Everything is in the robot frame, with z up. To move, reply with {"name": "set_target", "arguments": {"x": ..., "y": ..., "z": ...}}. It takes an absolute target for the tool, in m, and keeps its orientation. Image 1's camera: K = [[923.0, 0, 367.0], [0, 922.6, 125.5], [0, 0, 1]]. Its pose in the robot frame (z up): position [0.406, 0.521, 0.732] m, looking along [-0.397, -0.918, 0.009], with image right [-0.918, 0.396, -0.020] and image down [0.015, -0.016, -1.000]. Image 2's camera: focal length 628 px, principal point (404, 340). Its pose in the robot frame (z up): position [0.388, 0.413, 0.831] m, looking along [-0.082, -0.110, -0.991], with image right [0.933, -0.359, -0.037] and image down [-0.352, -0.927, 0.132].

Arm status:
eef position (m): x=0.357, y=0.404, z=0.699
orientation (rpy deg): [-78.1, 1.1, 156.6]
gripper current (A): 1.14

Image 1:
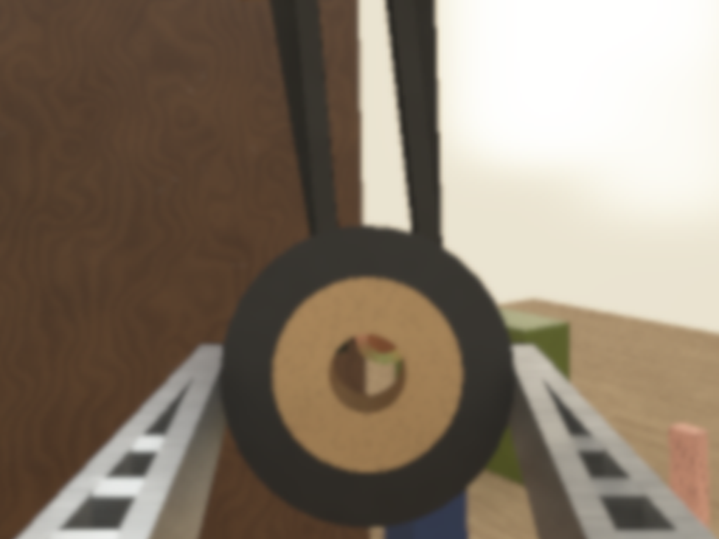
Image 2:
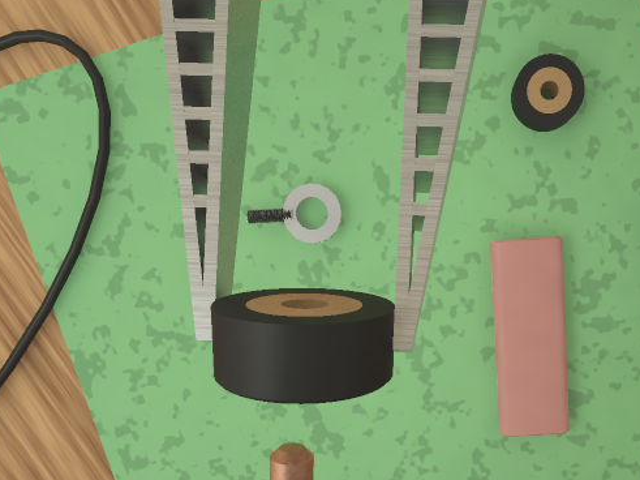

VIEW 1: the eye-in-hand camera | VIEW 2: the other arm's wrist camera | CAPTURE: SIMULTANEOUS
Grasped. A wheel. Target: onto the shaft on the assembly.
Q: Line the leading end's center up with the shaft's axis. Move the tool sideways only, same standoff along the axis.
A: {"name": "set_target", "arguments": {"x": 0.355, "y": 0.405, "z": 0.700}}
